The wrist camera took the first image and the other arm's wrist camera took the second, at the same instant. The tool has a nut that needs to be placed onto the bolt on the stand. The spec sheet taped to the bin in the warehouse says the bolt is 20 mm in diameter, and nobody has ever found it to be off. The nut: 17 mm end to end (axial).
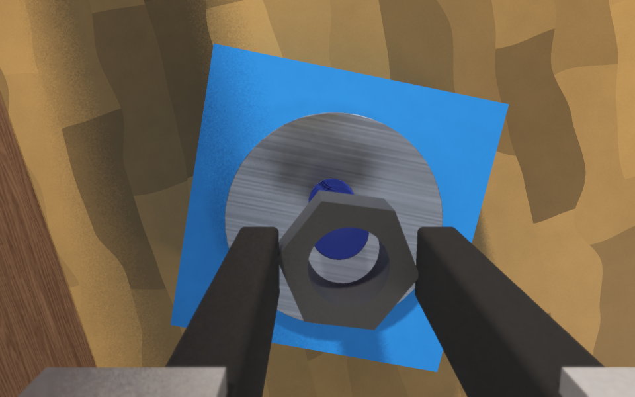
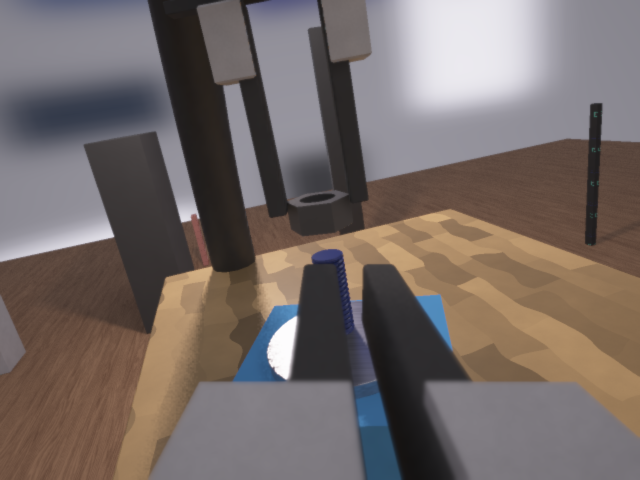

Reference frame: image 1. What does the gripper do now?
It's lined up and straight, so slide it straight on.
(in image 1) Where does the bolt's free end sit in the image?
(339, 232)
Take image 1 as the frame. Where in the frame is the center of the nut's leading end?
(343, 248)
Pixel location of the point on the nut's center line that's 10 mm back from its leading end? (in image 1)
(346, 259)
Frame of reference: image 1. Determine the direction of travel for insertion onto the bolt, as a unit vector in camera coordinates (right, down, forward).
[-0.01, -0.19, 0.98]
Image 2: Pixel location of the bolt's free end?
(326, 254)
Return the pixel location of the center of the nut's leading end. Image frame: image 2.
(321, 226)
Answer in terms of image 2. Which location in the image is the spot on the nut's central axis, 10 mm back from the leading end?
(319, 209)
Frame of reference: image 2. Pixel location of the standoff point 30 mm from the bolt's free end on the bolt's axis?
(318, 206)
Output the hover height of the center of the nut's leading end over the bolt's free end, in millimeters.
17.8
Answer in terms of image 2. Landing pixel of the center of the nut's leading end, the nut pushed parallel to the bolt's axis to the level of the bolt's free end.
(326, 254)
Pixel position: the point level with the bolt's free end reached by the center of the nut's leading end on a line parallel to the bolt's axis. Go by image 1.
(339, 232)
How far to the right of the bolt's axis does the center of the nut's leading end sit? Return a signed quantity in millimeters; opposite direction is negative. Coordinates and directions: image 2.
-0.2
